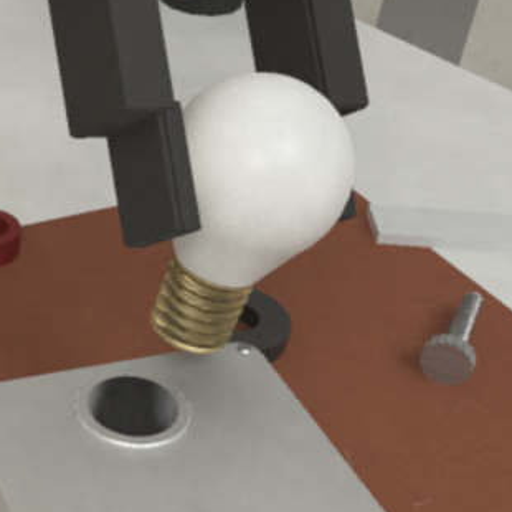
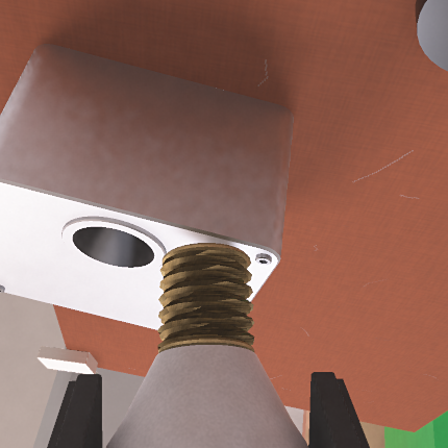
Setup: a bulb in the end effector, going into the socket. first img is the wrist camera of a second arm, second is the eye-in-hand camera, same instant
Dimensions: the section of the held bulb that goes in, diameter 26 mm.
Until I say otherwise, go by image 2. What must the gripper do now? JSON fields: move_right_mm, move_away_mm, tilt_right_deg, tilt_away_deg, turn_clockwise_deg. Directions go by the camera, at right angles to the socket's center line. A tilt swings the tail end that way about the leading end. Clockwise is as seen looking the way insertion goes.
{"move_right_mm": -27.7, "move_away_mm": 21.1, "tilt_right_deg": -11, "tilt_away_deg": -3, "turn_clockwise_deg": 0}
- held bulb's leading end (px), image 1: (188, 329)
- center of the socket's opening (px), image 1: (132, 405)
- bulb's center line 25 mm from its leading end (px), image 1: (215, 263)
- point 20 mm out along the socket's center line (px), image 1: (140, 351)
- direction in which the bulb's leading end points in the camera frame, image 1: [-0.24, 0.79, 0.57]
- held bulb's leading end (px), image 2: (205, 258)
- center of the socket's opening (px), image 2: (113, 248)
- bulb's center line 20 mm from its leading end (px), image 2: (206, 333)
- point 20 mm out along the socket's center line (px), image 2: (94, 310)
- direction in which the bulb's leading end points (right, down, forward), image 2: [-0.01, -0.78, 0.62]
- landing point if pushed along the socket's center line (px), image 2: (209, 238)
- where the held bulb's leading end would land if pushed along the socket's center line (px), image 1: (185, 345)
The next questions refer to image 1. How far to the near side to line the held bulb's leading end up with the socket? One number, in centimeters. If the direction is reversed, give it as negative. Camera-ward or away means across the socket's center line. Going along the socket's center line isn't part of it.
3.3
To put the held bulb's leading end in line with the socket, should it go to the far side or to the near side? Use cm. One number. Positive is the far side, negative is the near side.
-3.3
